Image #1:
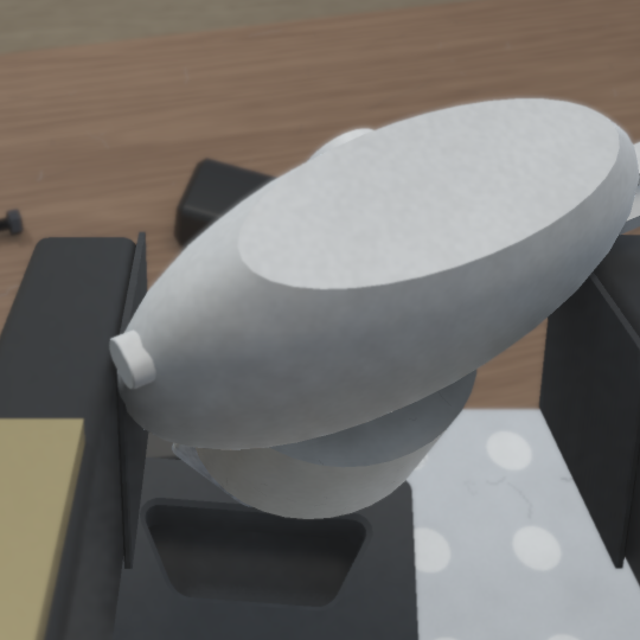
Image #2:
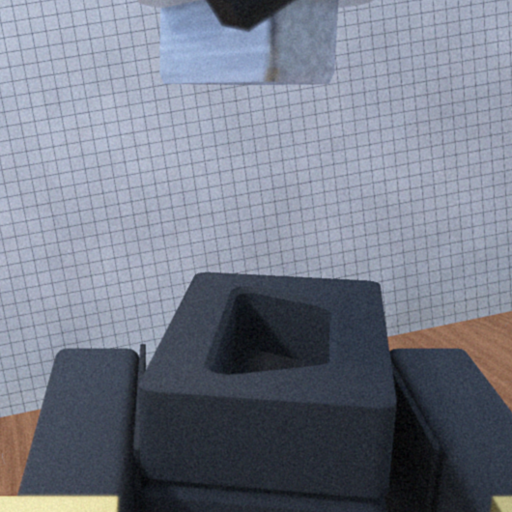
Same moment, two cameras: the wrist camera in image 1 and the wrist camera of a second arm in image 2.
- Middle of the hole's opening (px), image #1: [255, 554]
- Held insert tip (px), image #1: [296, 441]
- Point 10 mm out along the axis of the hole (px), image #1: [263, 527]
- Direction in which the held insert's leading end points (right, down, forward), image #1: [-0.17, 0.55, 0.81]
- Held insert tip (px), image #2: [249, 83]
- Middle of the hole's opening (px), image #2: [277, 326]
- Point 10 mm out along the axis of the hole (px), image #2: [281, 240]
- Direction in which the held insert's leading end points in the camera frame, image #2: [-0.02, 0.97, 0.24]
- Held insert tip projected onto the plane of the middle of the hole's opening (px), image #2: [241, 319]
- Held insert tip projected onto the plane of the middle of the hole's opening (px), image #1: [270, 523]
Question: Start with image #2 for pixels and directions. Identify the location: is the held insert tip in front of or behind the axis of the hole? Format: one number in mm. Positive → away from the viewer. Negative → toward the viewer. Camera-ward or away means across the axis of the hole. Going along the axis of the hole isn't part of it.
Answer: 2.0
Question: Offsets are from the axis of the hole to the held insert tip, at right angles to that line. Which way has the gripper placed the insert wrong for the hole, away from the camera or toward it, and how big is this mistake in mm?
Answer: Away from the camera, 2.0 mm.
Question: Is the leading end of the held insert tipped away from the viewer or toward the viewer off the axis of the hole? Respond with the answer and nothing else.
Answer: Toward
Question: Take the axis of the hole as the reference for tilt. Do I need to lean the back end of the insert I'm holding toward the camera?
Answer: Yes.
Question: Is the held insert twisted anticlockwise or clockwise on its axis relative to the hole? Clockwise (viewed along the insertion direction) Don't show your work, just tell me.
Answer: Anticlockwise
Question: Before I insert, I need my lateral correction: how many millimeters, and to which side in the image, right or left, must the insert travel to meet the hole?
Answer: 4.1 mm, right
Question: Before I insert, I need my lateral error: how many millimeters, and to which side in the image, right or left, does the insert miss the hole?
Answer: 4.1 mm, left
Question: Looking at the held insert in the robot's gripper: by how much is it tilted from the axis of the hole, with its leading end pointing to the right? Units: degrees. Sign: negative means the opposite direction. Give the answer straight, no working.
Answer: 0
